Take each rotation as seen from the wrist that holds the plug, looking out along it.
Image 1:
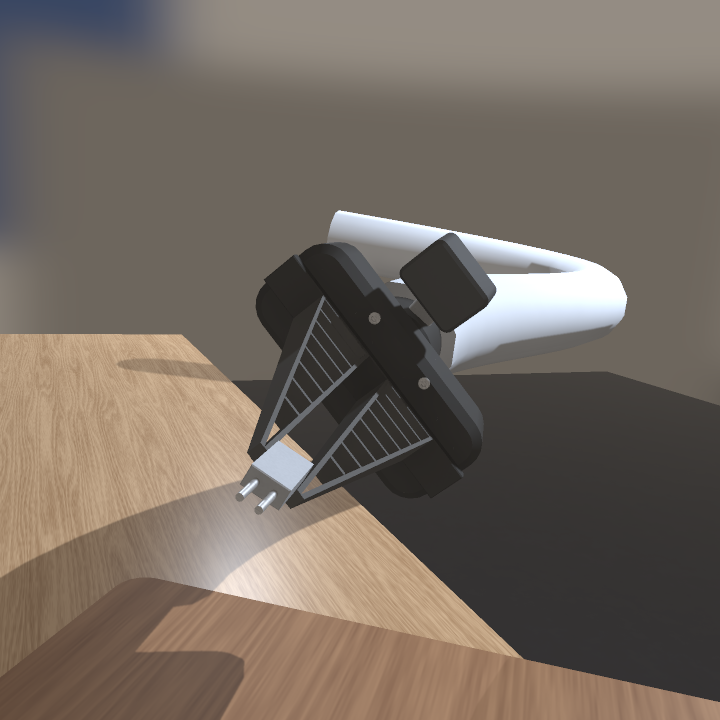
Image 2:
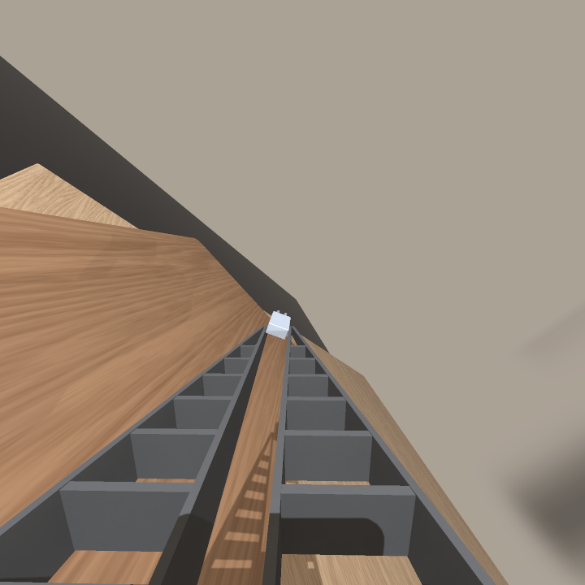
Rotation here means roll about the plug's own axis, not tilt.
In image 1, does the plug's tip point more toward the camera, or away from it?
toward
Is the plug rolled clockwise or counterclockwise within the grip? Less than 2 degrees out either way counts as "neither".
clockwise
